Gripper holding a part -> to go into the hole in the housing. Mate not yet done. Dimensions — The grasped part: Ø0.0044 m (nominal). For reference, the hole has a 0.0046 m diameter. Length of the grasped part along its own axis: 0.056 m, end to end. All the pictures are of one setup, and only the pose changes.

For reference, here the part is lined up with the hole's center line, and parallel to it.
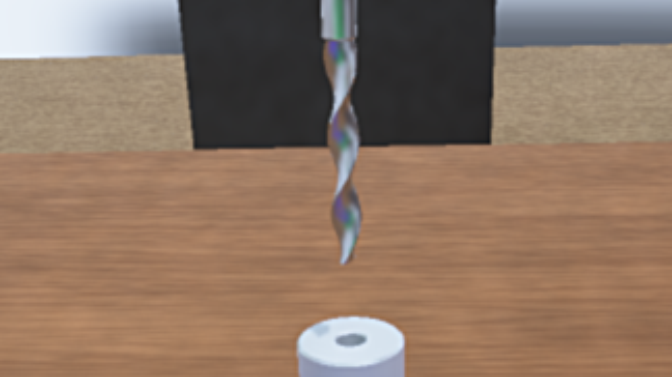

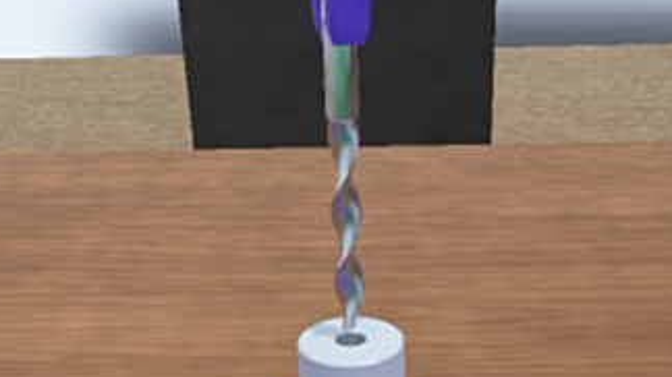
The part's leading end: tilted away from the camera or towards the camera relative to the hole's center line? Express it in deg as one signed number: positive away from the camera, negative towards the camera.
-0.1

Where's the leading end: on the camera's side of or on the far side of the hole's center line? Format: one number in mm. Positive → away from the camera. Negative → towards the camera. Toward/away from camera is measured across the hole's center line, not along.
-0.1

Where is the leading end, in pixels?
(350, 324)

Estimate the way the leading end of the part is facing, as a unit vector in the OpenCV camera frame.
[0.03, 0.91, 0.41]

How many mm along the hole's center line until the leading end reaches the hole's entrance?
2.4 mm

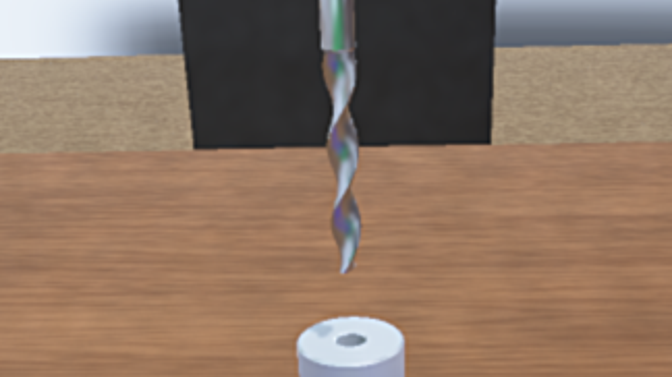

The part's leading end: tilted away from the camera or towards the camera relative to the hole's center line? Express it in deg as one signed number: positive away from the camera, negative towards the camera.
0.0

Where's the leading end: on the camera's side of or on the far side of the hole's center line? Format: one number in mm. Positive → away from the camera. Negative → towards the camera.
0.0

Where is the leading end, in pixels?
(347, 267)

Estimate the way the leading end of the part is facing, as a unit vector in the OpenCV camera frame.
[0.03, 0.91, 0.41]

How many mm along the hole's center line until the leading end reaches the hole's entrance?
11.6 mm

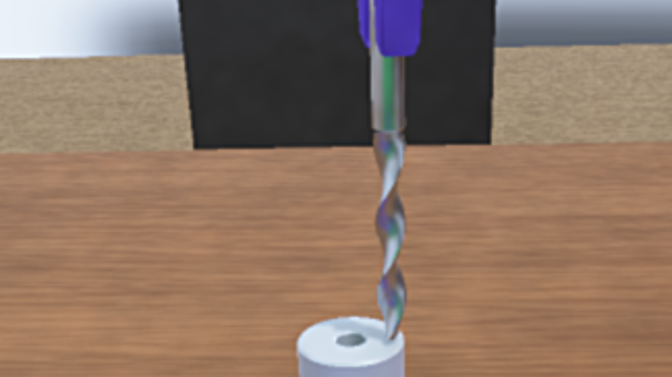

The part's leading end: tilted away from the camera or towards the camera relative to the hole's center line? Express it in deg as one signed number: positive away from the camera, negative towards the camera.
0.0

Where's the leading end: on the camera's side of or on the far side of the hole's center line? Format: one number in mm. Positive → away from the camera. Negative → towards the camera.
-0.8

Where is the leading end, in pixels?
(391, 334)

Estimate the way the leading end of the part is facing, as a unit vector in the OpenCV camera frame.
[0.03, 0.91, 0.41]

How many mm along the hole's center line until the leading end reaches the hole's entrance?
1.1 mm

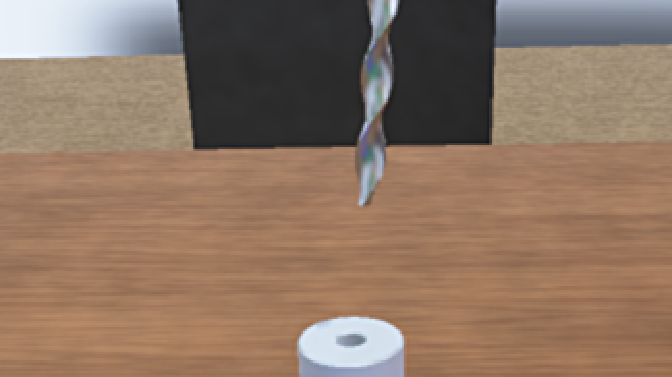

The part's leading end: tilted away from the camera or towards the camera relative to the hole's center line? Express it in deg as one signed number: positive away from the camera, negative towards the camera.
-6.7

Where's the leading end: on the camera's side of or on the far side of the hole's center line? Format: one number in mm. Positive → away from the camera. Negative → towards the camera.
0.8

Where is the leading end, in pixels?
(366, 203)

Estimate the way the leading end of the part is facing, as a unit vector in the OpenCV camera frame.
[-0.08, 0.95, 0.30]

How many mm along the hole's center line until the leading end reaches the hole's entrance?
21.1 mm

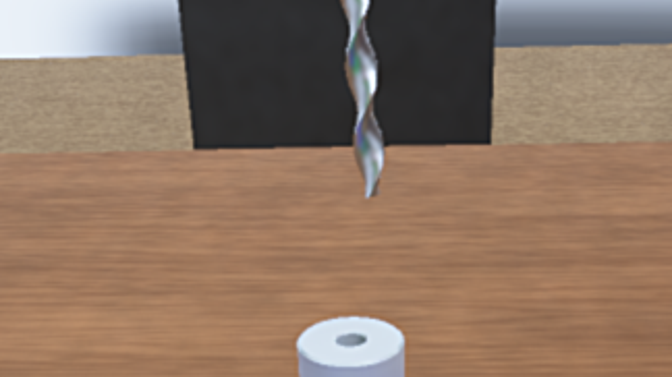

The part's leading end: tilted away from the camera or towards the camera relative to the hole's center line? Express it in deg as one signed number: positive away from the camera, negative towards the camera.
-10.2

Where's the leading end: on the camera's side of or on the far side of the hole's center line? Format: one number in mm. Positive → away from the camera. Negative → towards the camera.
3.0

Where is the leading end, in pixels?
(372, 194)

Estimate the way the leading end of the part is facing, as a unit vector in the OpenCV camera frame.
[0.09, 0.97, 0.25]

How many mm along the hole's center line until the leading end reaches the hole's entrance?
21.6 mm

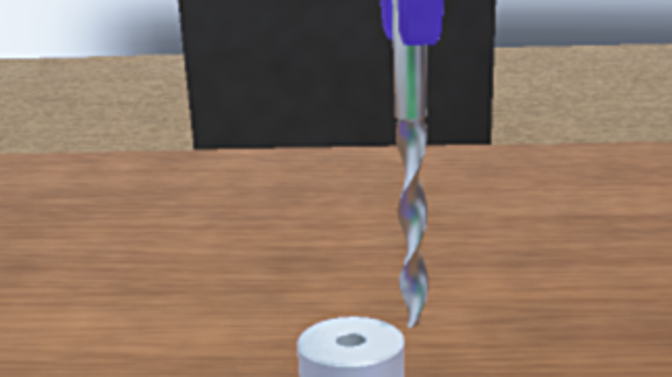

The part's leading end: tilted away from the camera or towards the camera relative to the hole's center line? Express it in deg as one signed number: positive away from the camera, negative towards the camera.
-2.1

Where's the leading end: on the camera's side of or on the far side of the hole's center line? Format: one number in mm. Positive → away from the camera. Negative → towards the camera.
2.7

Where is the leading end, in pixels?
(414, 321)

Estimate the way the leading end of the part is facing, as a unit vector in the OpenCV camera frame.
[0.04, 0.92, 0.38]

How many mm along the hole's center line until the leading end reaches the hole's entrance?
1.4 mm

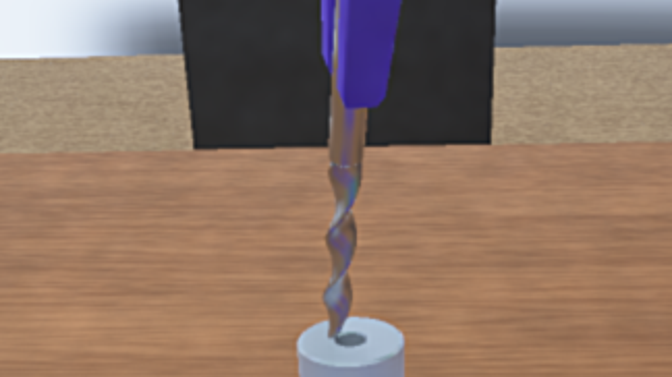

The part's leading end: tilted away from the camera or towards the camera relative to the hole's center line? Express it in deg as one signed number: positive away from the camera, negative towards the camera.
20.0

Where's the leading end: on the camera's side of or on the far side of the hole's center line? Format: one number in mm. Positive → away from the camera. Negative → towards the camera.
-0.4

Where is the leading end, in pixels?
(335, 329)

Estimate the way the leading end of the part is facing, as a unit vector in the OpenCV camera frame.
[-0.07, 0.71, 0.70]

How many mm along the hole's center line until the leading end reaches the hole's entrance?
2.0 mm
